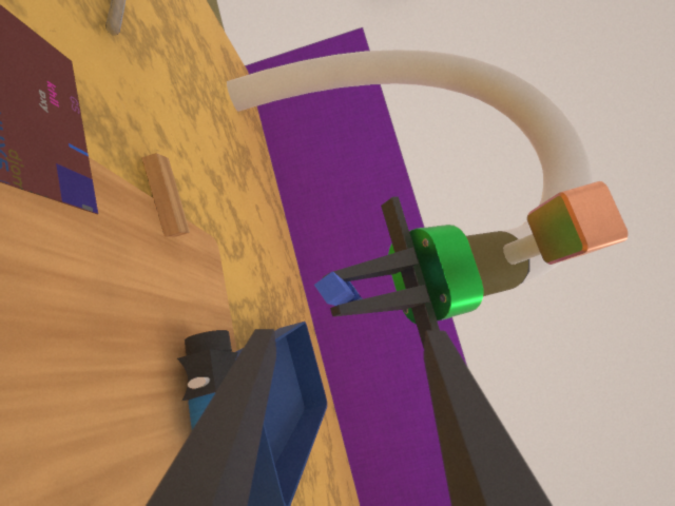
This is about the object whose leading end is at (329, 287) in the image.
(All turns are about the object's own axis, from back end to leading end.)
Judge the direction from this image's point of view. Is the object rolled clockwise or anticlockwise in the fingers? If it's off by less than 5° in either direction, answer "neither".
anticlockwise
